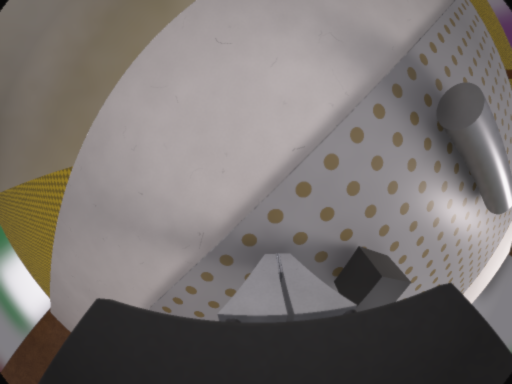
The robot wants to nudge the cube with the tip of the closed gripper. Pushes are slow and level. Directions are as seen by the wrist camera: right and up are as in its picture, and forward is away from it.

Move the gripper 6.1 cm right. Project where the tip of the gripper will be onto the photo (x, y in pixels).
(375, 255)

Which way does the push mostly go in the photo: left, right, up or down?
right

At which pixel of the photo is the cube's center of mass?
(371, 283)

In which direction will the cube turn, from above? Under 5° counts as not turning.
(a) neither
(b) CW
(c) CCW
b
